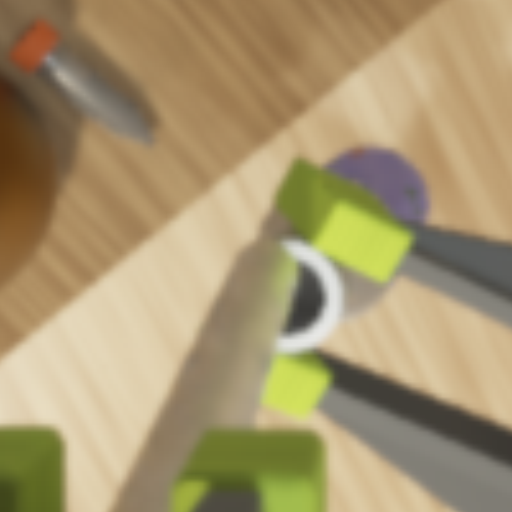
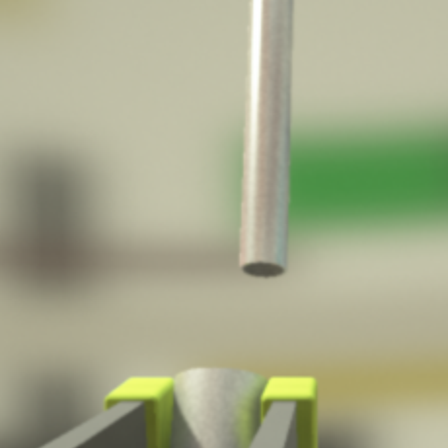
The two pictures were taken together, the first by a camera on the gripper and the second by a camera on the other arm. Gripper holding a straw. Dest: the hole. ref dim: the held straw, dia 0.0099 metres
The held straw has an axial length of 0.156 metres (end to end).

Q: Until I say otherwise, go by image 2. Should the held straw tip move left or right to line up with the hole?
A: left
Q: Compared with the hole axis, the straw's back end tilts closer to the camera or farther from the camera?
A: closer
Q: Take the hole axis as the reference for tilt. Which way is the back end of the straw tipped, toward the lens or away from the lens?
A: Toward the lens
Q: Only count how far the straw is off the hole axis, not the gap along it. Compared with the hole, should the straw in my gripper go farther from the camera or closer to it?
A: It should go closer to the camera.
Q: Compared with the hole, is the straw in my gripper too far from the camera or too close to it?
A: It's too far from the camera.
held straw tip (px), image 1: [265, 271]
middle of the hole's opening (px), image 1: [286, 296]
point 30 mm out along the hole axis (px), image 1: [258, 327]
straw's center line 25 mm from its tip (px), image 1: [253, 302]
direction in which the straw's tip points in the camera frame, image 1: [-0.02, -0.24, 0.97]
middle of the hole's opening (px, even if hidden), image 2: [222, 381]
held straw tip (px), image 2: [263, 269]
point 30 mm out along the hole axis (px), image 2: [228, 242]
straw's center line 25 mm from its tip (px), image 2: [266, 160]
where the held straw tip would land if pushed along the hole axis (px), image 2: [259, 386]
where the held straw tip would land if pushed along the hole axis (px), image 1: [288, 249]
